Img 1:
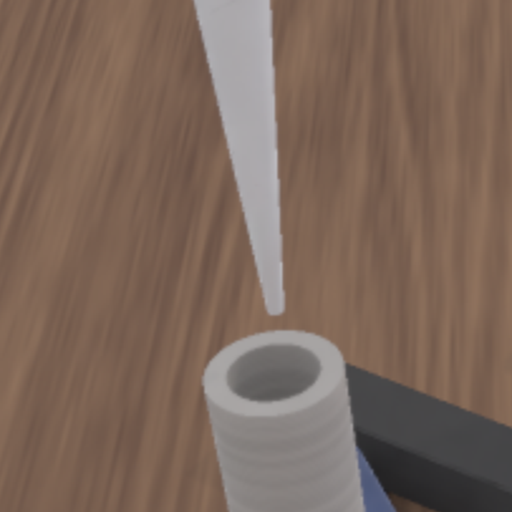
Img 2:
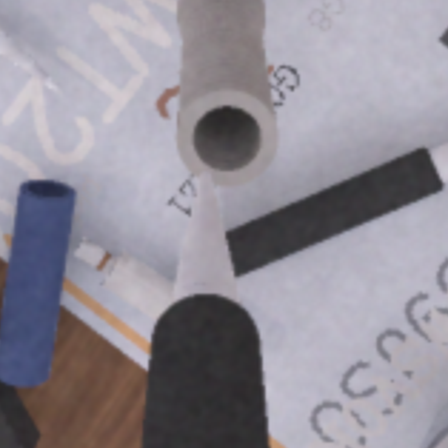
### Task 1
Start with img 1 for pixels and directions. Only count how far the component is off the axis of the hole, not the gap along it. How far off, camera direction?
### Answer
5.2 mm too far from the camera.
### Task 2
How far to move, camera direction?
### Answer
5.2 mm toward the camera.
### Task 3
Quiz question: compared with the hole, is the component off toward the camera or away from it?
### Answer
Away from it
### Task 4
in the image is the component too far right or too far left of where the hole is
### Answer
too far right
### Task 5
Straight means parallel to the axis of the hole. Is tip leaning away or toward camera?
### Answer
away
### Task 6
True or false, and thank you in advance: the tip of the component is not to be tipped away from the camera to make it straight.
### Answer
True
